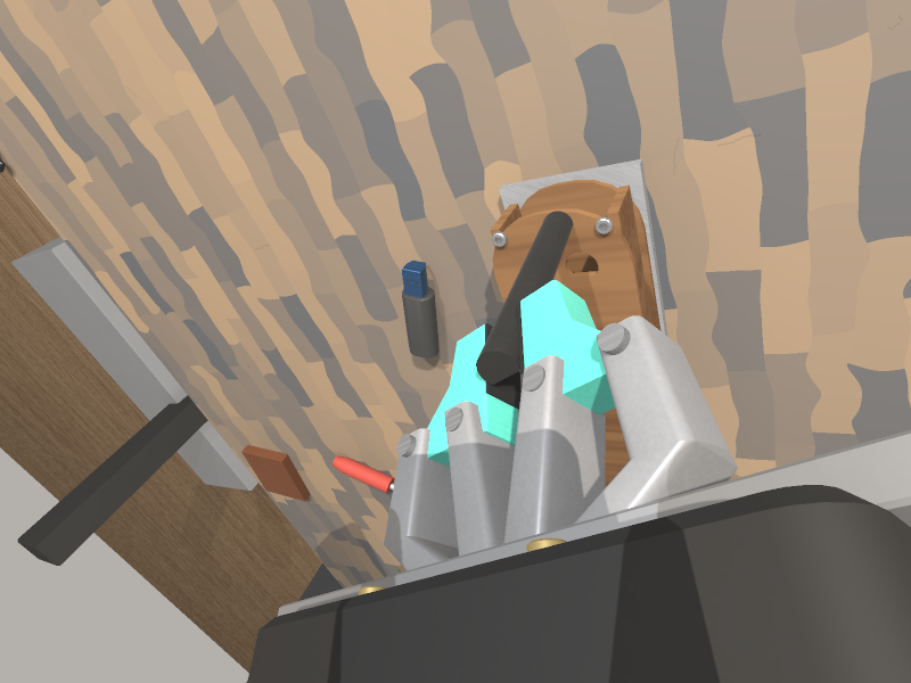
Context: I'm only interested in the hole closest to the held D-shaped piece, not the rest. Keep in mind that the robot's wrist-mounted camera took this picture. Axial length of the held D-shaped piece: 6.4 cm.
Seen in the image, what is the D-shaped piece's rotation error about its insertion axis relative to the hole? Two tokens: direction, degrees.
anticlockwise 26.4
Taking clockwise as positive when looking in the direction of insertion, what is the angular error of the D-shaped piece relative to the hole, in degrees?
-26.4°
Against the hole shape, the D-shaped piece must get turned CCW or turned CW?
CW
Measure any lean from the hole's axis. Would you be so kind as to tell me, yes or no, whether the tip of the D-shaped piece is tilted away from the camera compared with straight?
Yes
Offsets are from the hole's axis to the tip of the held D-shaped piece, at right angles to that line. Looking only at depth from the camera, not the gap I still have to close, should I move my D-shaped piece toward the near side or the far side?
Toward the far side.
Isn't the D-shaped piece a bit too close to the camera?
Yes
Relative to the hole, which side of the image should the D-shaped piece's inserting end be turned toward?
Right
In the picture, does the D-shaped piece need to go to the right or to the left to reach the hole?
It needs to go to the right.
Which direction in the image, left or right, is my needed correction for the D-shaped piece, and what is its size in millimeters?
Right, 11.1 mm
